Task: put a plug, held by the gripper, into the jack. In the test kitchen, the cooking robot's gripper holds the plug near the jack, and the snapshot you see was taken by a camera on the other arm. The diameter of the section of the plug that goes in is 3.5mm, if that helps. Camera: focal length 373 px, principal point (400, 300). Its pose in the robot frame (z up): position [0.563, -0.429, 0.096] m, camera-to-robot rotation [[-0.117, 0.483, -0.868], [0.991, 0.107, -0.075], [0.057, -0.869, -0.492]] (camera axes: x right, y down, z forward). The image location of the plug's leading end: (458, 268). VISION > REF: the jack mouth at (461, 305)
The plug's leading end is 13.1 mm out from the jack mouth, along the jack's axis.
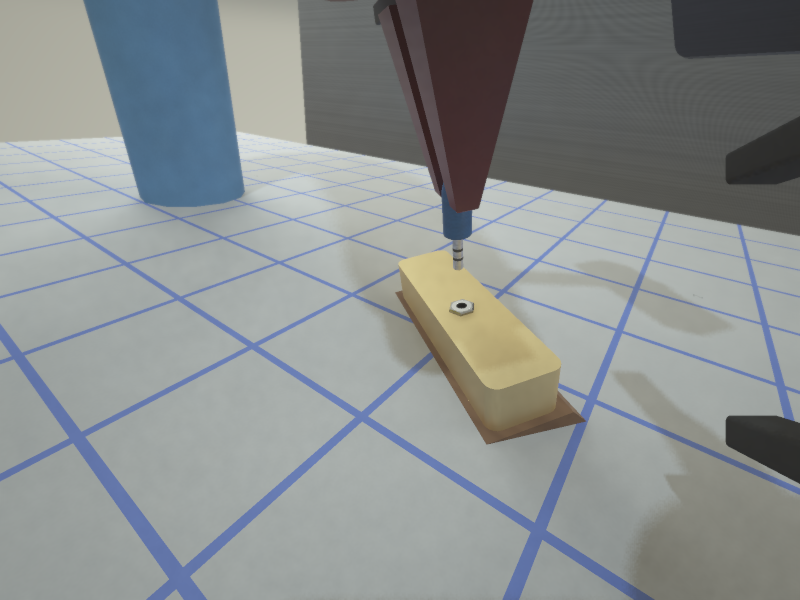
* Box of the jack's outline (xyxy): [456, 302, 467, 308]
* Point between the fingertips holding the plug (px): (455, 201)
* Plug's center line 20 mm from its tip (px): (457, 216)
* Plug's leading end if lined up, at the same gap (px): (459, 274)
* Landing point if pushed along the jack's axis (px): (459, 299)
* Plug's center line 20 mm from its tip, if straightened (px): (455, 213)
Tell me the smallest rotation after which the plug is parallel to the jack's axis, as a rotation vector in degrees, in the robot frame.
[2, -5, -1]
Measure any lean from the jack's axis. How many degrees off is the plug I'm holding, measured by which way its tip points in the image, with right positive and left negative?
-2°
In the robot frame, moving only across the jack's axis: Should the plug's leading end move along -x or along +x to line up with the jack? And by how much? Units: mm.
+x, 3.9 mm
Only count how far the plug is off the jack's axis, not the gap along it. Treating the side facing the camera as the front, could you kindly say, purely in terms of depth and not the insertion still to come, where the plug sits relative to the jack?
Behind it
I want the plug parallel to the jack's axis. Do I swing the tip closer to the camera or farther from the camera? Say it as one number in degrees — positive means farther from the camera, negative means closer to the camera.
-5
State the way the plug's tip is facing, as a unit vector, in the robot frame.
[-0.17, 0.15, -0.97]
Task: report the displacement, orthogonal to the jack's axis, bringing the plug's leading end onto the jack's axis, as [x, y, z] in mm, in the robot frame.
[3.9, 0.5, -0.2]
